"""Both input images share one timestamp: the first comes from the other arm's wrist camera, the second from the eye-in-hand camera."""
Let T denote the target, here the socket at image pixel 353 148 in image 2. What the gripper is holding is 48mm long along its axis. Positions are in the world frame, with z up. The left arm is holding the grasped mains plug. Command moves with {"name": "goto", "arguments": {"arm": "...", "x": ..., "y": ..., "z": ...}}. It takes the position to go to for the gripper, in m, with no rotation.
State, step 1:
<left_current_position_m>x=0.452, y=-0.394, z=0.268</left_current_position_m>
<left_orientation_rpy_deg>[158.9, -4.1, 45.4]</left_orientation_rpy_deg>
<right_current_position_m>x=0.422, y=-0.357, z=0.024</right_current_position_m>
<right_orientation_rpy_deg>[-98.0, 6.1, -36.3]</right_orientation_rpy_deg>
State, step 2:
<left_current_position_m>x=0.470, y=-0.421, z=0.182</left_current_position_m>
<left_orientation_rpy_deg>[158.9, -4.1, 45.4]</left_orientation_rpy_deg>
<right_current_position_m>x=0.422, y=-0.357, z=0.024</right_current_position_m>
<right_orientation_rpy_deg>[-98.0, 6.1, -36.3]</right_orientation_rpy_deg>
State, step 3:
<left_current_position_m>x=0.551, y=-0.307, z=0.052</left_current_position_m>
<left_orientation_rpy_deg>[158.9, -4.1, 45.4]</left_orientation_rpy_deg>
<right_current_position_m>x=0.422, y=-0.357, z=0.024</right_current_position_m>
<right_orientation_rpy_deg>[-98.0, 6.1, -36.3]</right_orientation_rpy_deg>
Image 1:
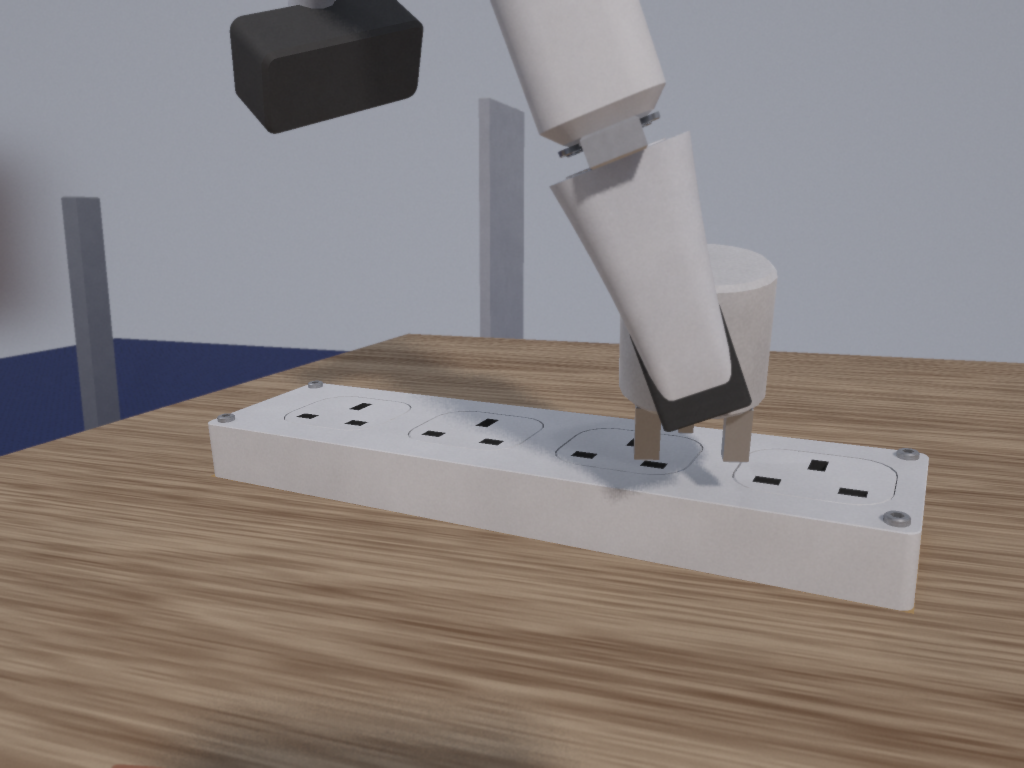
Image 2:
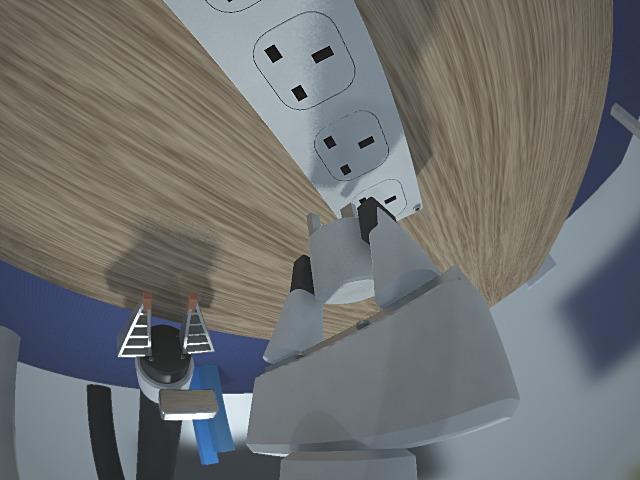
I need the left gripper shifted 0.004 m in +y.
{"name": "goto", "arguments": {"arm": "left", "x": 0.551, "y": -0.303, "z": 0.052}}
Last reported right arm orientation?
[-98.0, 6.1, -36.3]
